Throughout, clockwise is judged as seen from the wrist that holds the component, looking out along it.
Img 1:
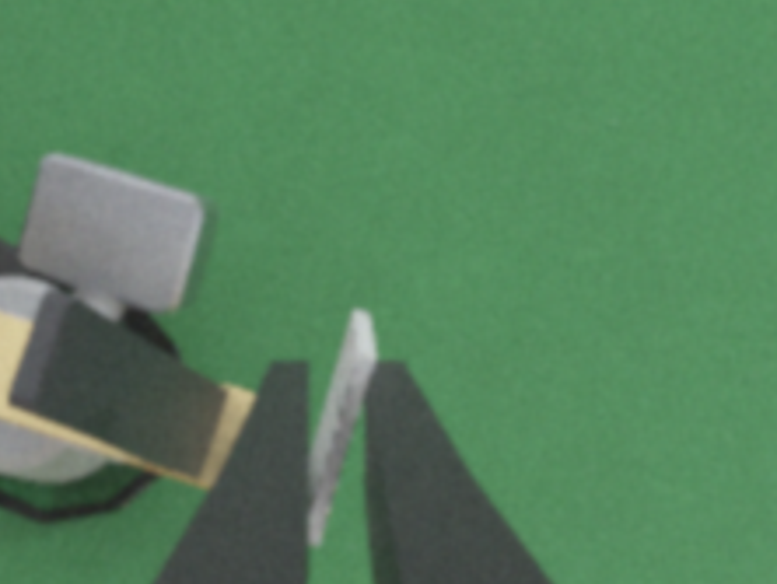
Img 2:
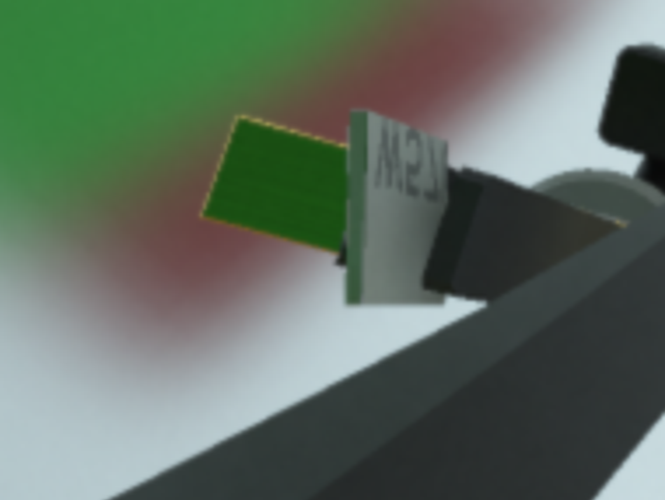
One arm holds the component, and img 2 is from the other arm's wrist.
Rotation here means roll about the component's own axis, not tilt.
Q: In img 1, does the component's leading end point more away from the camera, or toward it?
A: Away

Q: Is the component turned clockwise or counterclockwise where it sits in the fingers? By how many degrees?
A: Clockwise, 16.1°
